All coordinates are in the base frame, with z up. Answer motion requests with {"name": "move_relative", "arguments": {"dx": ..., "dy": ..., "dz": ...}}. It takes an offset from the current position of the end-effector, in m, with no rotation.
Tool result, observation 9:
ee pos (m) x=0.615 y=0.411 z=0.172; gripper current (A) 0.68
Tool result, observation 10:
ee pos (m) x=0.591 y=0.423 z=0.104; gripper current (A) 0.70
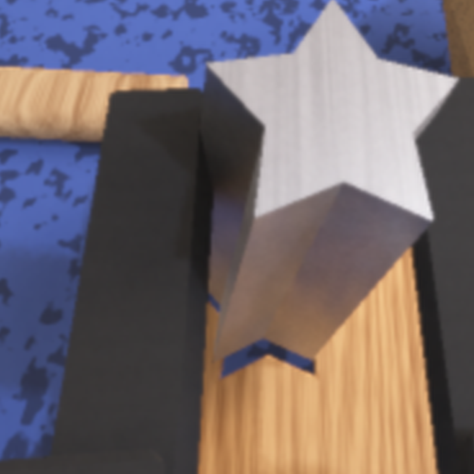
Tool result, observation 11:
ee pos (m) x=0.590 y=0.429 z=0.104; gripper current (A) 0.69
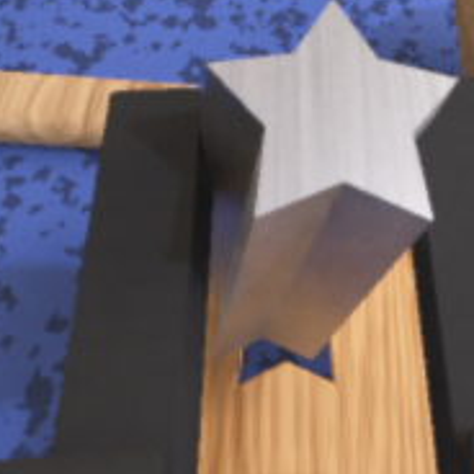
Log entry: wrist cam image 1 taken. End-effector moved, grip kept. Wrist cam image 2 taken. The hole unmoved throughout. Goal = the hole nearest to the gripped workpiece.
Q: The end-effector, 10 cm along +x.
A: {"name": "move_relative", "arguments": {"dx": 0.100, "dy": 0.000, "dz": 0.000}}
